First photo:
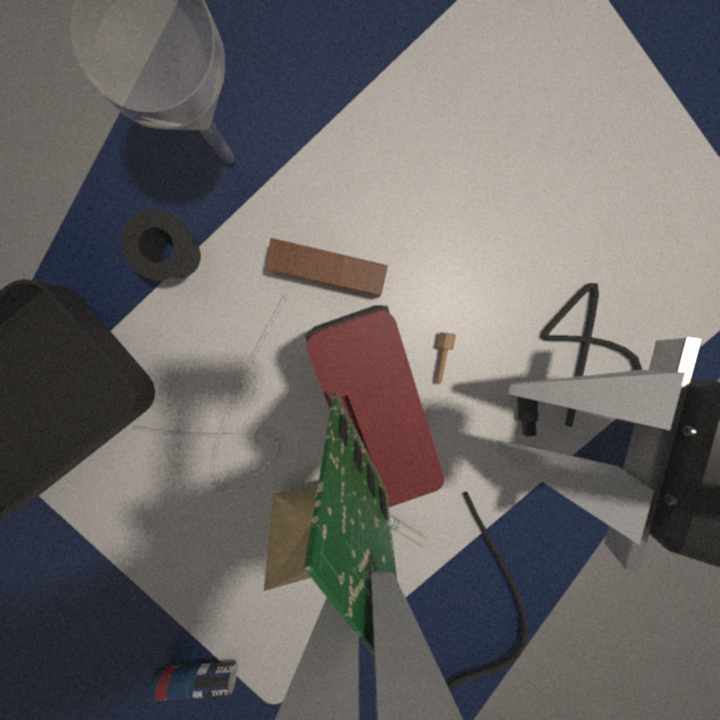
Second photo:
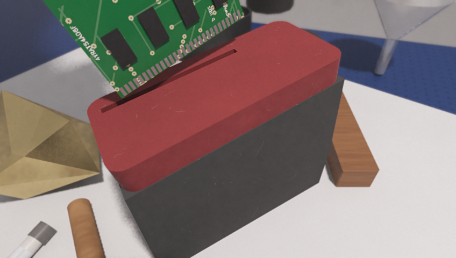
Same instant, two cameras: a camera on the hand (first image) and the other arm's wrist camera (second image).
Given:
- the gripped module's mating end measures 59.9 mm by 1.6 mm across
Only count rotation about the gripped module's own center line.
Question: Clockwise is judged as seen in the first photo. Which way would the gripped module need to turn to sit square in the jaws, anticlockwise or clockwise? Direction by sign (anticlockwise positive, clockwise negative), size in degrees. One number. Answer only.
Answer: -22

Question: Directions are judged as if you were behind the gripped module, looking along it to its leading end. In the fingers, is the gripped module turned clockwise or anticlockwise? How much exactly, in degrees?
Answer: 22° anticlockwise
